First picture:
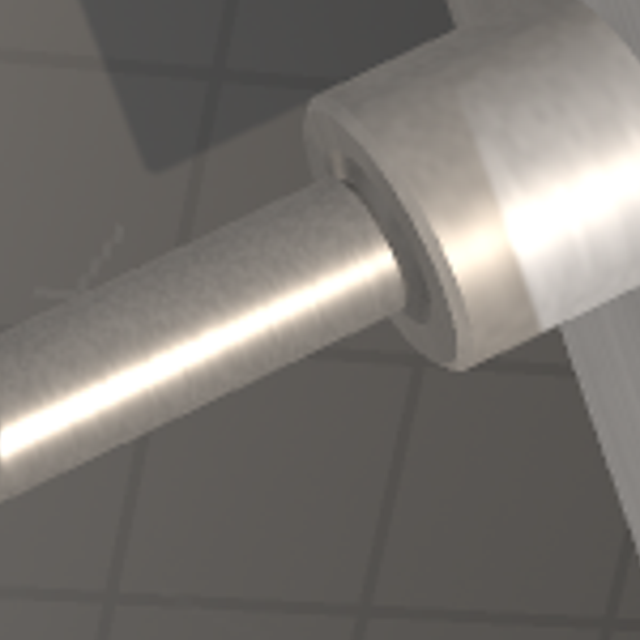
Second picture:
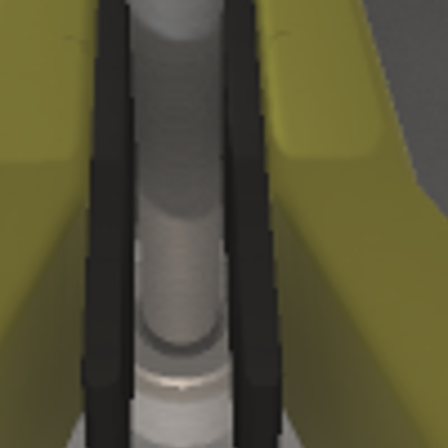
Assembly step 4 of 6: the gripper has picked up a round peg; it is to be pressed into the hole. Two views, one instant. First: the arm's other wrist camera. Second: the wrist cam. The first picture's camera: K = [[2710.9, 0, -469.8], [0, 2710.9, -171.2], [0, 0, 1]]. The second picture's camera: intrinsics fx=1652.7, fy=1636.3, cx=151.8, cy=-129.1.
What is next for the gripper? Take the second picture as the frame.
It's lined up and straight, so slide it straight in.

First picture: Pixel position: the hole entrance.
(377, 236)

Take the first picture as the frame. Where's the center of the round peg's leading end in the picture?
(373, 238)

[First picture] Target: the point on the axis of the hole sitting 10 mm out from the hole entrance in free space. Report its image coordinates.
(135, 352)

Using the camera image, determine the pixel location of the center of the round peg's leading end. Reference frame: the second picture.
(180, 312)

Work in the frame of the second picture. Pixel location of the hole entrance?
(181, 313)

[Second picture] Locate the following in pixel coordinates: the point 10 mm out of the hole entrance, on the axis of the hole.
(179, 239)

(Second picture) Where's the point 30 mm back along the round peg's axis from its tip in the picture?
(176, 55)

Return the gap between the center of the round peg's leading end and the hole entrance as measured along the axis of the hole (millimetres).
0.2 mm

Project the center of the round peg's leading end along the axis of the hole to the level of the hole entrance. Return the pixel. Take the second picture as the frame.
(180, 313)

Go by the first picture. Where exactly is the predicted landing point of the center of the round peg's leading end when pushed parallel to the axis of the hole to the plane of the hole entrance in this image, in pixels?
(377, 236)
